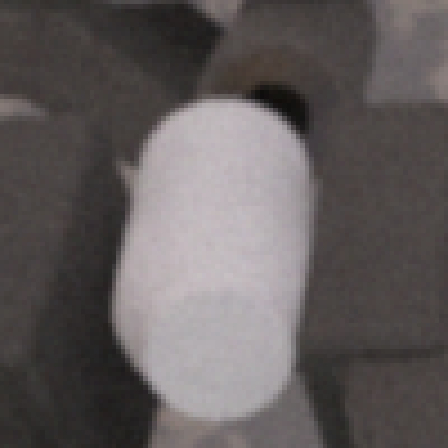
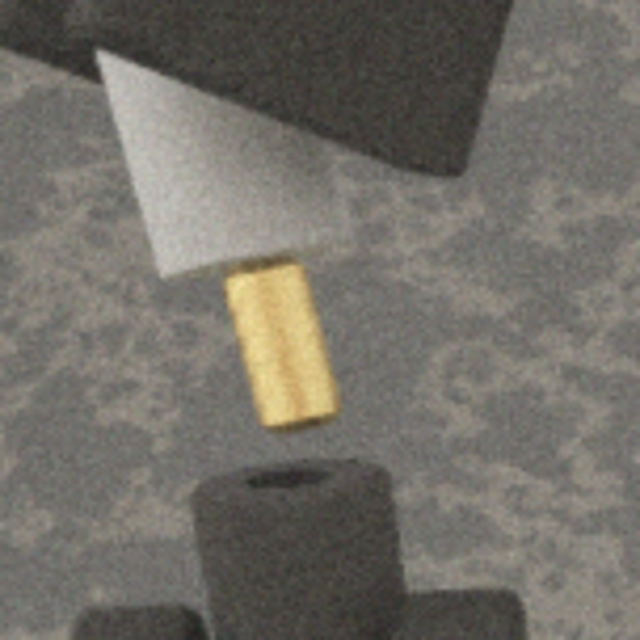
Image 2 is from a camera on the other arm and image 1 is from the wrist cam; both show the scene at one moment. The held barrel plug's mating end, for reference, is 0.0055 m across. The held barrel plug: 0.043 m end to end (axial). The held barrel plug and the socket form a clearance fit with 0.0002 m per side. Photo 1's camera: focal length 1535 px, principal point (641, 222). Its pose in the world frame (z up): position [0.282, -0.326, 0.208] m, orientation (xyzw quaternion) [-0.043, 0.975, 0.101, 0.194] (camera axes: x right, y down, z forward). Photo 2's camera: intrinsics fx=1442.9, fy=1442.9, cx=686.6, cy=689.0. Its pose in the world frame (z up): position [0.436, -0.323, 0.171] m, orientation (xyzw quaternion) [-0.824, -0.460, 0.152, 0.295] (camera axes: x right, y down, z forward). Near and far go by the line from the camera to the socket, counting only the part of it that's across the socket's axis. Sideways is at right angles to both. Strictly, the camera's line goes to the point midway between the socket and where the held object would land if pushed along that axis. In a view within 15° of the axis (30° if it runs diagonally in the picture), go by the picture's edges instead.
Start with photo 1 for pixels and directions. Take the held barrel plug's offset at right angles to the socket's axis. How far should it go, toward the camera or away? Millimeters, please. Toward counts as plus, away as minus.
+2.0 mm
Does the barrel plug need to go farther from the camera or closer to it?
Closer to the camera, by 2.0 mm.
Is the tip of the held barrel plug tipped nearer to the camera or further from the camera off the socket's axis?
further
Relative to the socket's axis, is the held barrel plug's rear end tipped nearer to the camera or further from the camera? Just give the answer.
nearer
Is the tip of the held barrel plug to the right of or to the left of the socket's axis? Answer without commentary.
left
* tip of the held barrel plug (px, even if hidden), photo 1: (226, 138)
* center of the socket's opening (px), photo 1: (275, 115)
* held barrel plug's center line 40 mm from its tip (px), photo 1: (221, 332)
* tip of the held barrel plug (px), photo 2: (305, 429)
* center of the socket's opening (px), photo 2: (290, 479)
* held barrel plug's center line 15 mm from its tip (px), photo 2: (242, 196)
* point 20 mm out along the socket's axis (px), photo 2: (243, 173)
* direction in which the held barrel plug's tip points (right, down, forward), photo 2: [0.20, 0.94, 0.27]
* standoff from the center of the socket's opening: 3.9 mm
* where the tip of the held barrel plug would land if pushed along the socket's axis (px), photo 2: (313, 486)
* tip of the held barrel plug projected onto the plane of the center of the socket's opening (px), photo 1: (234, 121)
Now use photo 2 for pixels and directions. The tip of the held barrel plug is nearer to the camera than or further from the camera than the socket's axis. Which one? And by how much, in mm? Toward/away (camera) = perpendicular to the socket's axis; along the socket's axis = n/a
nearer, 3.2 mm
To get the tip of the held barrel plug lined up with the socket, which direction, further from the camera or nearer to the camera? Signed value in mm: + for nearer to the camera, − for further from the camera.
-3.2
